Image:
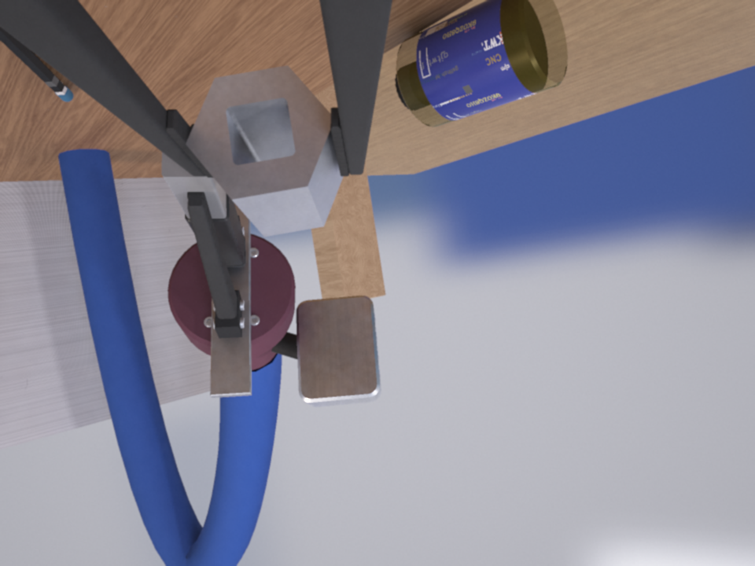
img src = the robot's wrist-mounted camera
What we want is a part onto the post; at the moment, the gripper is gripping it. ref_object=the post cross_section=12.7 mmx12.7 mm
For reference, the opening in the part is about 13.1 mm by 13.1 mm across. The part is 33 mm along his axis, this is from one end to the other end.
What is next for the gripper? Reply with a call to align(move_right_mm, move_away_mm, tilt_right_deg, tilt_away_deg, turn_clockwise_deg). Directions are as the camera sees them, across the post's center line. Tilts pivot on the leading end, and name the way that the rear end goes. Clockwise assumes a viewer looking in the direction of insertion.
align(-23.9, 14.6, 9, -1, 7)
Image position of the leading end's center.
(286, 182)
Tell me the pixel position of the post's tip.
(186, 154)
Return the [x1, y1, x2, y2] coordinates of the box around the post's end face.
[161, 132, 211, 176]
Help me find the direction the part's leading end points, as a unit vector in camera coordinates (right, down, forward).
[0.02, 0.16, 0.99]
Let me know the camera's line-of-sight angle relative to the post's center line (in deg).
24
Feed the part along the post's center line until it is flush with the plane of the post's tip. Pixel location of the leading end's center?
(286, 187)
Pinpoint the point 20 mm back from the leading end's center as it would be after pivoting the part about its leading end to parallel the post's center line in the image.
(286, 152)
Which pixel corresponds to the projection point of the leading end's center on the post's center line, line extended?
(184, 148)
